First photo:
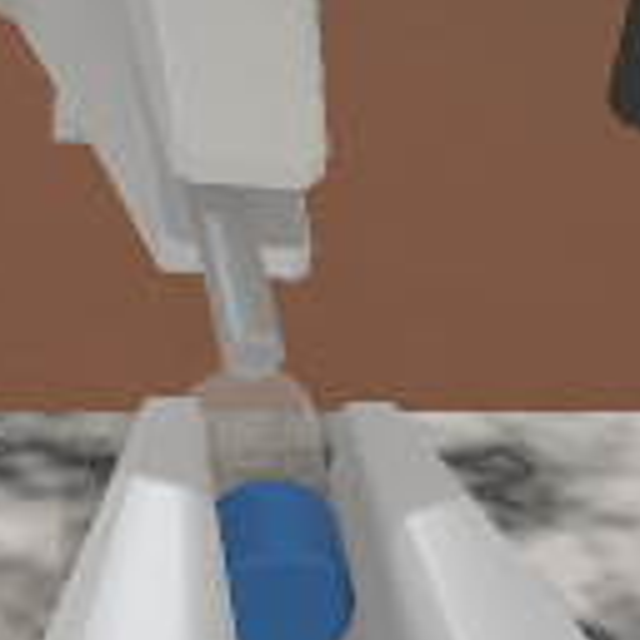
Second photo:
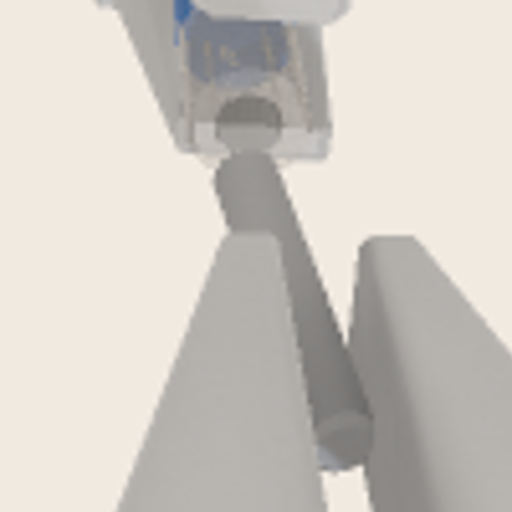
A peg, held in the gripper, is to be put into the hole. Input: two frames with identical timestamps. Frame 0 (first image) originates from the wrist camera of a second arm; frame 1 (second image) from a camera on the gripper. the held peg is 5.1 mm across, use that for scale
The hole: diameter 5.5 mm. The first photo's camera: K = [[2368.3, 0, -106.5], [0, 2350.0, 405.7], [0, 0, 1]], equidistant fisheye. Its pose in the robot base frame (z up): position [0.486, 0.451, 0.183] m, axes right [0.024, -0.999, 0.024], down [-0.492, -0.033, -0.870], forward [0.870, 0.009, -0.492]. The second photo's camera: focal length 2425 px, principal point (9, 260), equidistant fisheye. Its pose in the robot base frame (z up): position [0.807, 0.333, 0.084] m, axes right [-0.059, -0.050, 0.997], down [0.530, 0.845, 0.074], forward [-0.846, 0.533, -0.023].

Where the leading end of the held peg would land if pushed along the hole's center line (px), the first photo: (270, 438)
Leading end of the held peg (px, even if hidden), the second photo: (244, 173)
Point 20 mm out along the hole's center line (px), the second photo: (267, 258)
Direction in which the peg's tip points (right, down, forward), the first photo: [0.02, 0.64, -0.76]
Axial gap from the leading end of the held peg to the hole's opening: 0.0112 m
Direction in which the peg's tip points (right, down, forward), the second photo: [-0.12, -0.58, 0.81]
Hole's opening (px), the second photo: (249, 125)
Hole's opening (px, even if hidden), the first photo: (245, 422)
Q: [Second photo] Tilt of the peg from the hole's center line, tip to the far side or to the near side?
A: Near side
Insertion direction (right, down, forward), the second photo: [0.02, -0.53, 0.85]
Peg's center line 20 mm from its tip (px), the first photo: (221, 214)
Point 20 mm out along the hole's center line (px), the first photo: (220, 291)
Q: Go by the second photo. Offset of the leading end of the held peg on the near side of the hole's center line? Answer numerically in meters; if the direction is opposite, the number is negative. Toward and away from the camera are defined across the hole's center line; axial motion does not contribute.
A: 0.0022
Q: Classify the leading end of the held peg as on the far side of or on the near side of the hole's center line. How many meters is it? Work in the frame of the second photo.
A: Near side, 0.0022 m
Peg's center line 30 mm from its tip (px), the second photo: (335, 424)
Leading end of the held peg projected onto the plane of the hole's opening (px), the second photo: (234, 102)
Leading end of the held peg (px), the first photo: (254, 361)
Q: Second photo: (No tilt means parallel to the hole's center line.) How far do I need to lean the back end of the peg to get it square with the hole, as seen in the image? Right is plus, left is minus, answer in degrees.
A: -7°
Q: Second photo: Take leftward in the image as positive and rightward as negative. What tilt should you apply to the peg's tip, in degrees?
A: -7°
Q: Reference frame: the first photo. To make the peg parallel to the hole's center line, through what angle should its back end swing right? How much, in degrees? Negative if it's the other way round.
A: 1
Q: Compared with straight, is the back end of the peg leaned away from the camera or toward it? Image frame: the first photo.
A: Toward the camera
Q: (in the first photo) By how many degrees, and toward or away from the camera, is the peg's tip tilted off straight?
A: 9 degrees, away from the camera.
